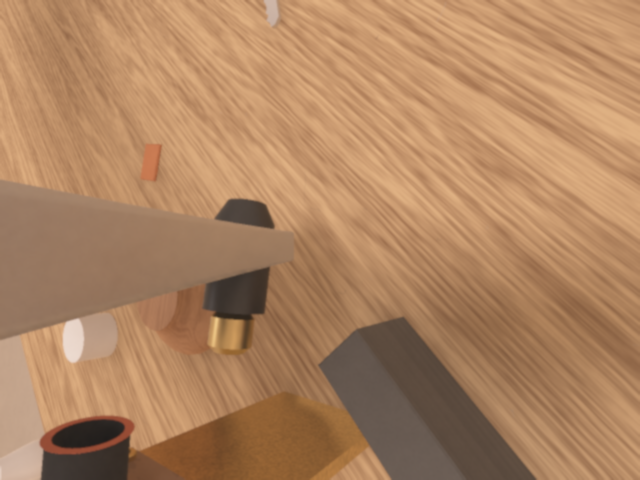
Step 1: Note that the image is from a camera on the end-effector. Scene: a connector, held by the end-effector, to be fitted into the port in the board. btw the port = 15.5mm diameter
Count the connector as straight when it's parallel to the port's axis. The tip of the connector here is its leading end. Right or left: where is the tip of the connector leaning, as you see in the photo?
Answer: left
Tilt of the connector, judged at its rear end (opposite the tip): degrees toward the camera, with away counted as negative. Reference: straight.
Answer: -2°
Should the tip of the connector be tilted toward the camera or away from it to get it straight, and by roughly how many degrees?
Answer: Away from the camera, 2°
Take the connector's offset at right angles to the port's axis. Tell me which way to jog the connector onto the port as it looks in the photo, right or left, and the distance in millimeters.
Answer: Left, 36 millimeters
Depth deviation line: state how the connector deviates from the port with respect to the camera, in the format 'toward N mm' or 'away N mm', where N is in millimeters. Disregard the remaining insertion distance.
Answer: away 26 mm
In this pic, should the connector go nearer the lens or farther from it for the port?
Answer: Nearer
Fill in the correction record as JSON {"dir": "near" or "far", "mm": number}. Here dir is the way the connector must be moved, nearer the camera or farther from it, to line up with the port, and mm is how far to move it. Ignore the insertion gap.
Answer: {"dir": "near", "mm": 26}
